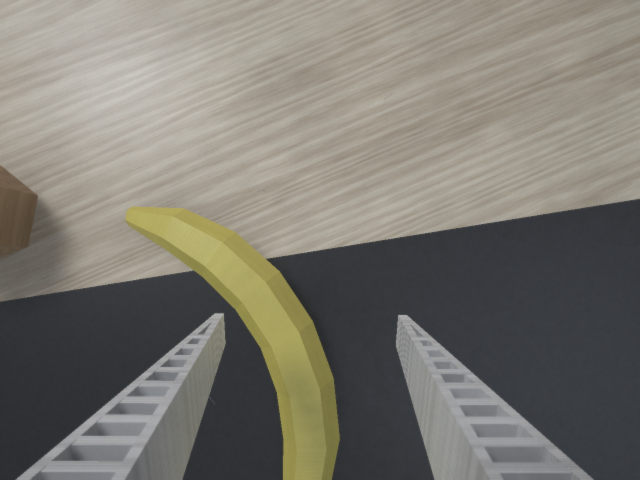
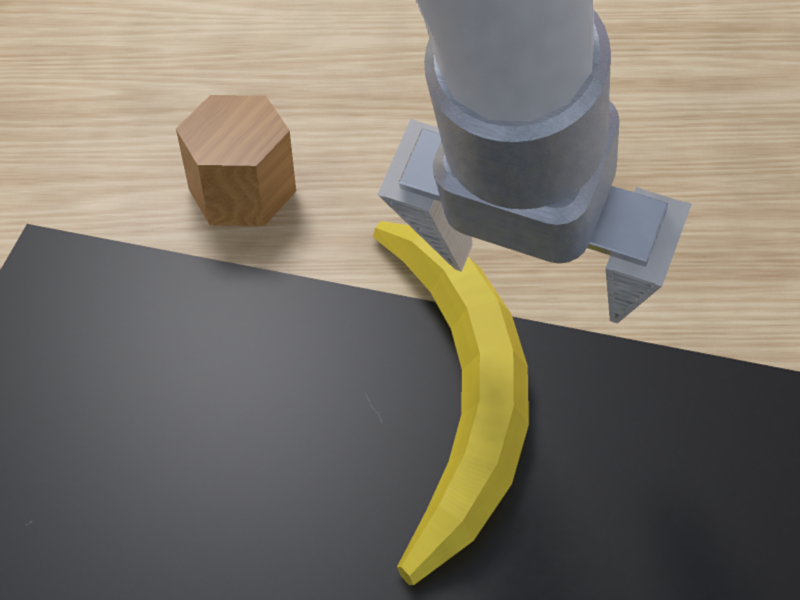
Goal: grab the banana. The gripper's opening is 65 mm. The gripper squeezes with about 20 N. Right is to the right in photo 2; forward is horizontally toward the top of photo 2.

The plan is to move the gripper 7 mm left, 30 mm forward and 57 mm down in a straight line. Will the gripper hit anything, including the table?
Yes
